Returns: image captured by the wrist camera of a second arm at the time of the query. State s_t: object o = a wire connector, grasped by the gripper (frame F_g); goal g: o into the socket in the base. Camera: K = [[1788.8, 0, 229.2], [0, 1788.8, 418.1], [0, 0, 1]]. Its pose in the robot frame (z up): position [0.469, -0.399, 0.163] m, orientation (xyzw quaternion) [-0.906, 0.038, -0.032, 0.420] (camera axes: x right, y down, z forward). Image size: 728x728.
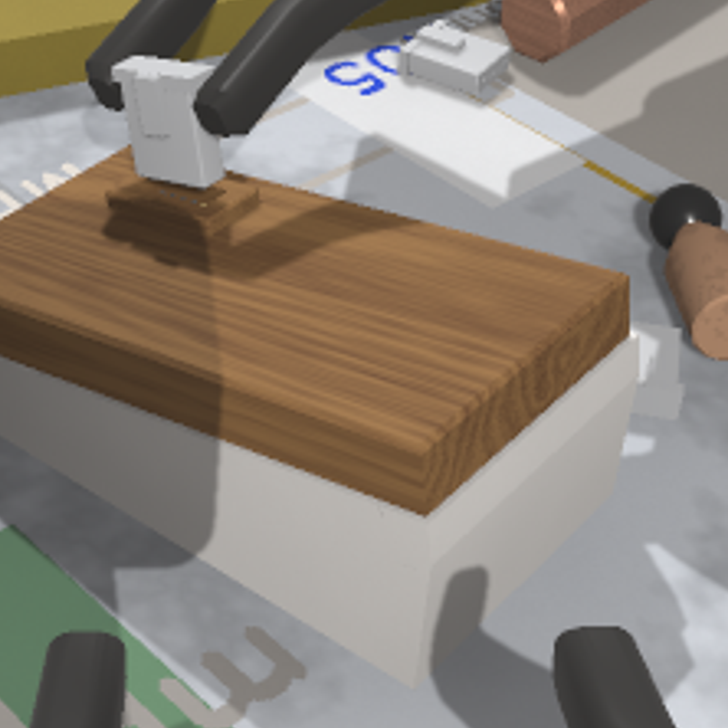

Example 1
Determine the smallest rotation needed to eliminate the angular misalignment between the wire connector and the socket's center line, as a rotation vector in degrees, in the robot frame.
[4, 1, 0]
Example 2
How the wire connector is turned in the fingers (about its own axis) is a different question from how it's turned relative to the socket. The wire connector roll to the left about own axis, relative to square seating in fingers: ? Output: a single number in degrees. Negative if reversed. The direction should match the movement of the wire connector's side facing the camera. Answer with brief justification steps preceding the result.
Across its leading end, its midline runs from (169, 183) to (191, 171)
Square in the fingers, that would run from (169, 183) to (191, 171)
So it's rolled about 0°
Answer: 0
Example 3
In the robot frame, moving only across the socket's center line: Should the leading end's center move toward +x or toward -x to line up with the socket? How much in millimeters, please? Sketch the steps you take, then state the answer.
Move to the right ≈ -0.2 mm, along [0.99, 0.00, 0.13]
Move away from the viewer ≈ 1.7 mm, along [0.01, 0.99, -0.13]
x: -0.2 × 0.99 + 1.7 × 0.01 = -0.2 mm
Answer: 0.2 mm -x
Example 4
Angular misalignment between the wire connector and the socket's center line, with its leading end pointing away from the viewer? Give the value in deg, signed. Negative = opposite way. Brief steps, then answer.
Leading end at (180, 177)
10 mm back along its center line: (169, 108)
If it were straight, that would be at (170, 110)
The difference has a component of 2.0 px away from the viewer
At about 2.93 px/mm, that's 2.0 / 2.93 = 0.7 mm
Its rear end leans asin(0.7 / 10) = 4° that way, so its leading end points toward the viewer
Answer: -4
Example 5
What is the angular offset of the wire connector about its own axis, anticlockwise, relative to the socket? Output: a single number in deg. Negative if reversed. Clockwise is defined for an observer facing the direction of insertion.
0
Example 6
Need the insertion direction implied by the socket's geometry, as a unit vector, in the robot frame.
[0.13, -0.13, -0.98]
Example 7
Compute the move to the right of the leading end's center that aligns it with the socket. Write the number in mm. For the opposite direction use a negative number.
-0.2
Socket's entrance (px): (180, 188)
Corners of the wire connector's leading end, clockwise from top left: (135, 176), (157, 164), (226, 177), (204, 190)
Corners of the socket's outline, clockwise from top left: (133, 185), (157, 171), (228, 191), (205, 205)
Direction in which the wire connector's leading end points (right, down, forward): [0.14, 0.86, 0.48]
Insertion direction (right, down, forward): [0.12, 0.83, 0.54]
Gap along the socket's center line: 2.5 mm
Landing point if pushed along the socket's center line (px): (183, 193)
